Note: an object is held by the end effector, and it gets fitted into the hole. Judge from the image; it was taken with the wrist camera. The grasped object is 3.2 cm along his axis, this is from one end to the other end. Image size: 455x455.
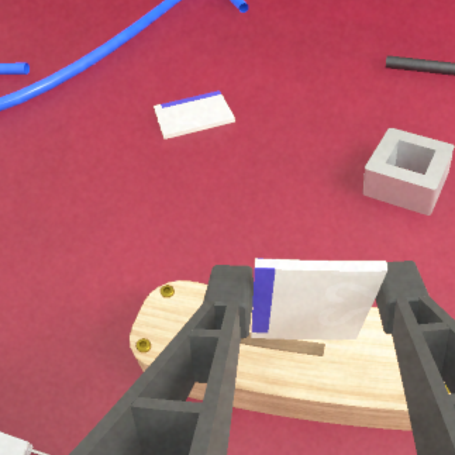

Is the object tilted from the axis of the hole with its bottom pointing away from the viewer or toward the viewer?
Away

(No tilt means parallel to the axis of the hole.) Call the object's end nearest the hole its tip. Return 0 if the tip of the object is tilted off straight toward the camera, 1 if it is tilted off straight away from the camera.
1

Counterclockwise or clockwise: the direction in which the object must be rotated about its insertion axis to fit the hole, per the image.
clockwise

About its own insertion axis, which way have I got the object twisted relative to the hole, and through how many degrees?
Counterclockwise, through 11 degrees.

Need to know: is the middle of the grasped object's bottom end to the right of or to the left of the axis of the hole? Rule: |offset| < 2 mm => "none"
Right

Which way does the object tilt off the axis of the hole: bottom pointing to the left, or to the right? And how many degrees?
5 deg left

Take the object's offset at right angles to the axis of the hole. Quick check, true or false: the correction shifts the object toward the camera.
False

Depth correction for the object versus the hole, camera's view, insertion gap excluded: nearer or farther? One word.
farther
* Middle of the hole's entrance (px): (273, 342)
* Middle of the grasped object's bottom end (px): (304, 335)
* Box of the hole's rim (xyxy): [222, 328, 325, 356]
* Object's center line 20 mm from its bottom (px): (314, 296)

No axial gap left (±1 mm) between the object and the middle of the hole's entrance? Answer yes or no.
No
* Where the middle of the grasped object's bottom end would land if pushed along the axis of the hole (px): (303, 359)
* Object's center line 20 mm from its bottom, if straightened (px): (304, 287)
